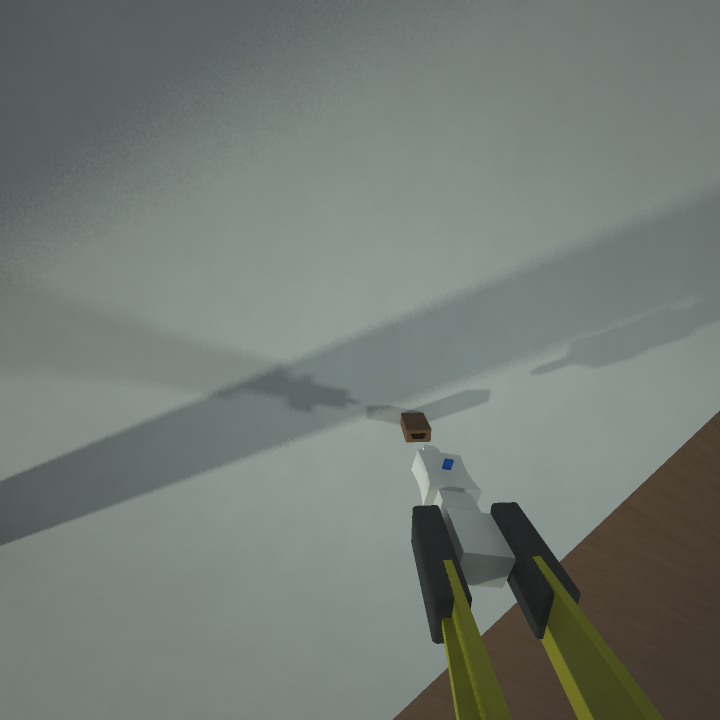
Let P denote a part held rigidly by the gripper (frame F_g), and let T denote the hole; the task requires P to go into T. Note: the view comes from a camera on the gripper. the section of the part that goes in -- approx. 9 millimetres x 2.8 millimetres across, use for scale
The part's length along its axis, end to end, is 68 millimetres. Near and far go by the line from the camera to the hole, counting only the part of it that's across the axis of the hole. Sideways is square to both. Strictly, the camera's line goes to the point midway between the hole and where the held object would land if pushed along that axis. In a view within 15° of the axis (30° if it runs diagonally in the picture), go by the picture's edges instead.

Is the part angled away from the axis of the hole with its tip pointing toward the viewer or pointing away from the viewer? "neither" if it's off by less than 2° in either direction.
neither

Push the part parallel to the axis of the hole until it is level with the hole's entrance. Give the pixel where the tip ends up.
[422, 431]

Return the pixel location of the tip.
[428, 446]

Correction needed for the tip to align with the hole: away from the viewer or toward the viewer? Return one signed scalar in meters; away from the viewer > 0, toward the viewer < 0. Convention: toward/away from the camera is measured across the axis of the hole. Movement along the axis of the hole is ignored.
0.0020

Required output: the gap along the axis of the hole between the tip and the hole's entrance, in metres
0.0152

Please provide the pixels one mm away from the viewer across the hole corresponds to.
1.4

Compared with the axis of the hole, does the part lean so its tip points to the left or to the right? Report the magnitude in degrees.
0°

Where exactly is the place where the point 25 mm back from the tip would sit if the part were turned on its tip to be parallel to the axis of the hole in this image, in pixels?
[442, 477]

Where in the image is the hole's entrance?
[418, 436]

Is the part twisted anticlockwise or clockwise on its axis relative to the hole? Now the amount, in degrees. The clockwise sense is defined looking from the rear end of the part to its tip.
12° clockwise

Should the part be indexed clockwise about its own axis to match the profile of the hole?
no
